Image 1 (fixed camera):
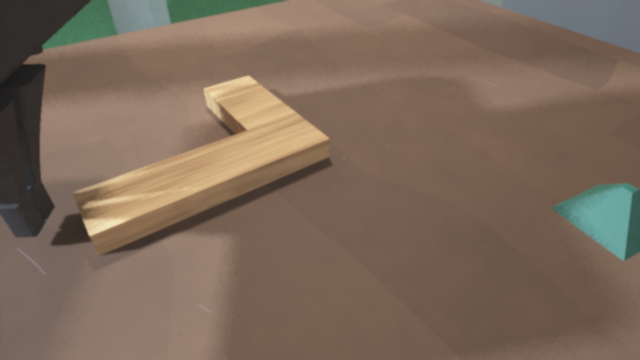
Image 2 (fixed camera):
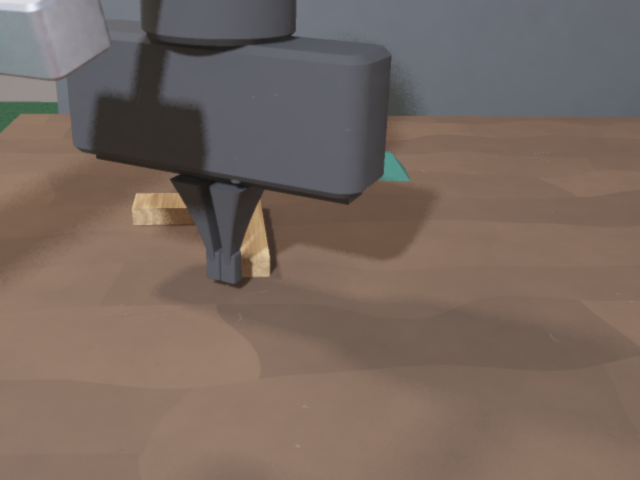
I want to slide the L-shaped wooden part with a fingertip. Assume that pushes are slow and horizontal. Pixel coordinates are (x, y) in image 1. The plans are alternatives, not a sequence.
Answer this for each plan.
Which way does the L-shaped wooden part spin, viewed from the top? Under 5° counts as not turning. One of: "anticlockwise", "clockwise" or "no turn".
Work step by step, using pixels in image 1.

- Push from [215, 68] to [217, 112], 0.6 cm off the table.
Center of mass: [226, 149]
Looking along the push, its line passes 0.4 cm right of the center of mass.
That leaves almost no lever to turn it.
Answer: no turn

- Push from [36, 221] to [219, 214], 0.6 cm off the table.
Center of mass: [226, 149]
Looking along the push, its line passes 4.3 cm right of the center of mass.
Pushing on the right turns it counterclockwise.
Answer: anticlockwise
